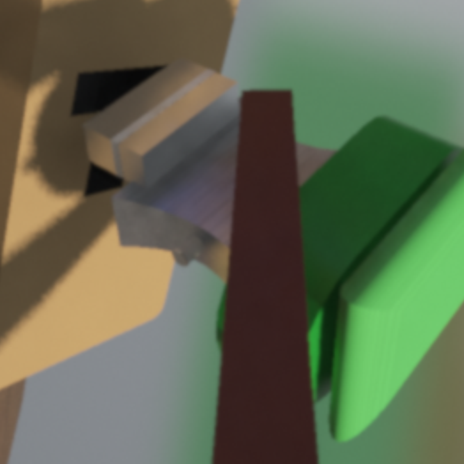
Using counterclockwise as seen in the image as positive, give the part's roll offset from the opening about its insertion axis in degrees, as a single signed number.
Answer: 25
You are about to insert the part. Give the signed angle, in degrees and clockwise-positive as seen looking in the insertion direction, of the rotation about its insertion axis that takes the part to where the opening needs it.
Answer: +25°
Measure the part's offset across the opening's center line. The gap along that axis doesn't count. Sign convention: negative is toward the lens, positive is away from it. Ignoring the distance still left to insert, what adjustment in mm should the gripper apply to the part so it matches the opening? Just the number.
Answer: 3
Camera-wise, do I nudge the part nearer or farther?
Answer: farther
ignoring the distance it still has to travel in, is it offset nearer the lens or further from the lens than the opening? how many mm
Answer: nearer the lens, 3 mm
